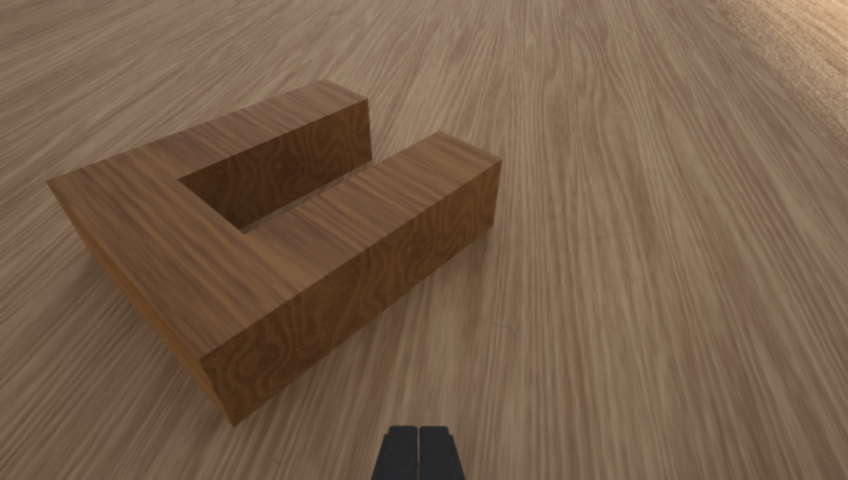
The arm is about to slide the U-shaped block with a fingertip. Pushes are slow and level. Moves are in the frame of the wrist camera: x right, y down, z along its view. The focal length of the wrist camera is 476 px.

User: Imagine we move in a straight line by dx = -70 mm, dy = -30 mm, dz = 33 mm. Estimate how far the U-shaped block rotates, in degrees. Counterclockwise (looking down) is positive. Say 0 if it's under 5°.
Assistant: -26

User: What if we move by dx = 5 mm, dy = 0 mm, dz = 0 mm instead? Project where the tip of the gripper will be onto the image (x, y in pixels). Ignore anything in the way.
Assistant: (441, 441)
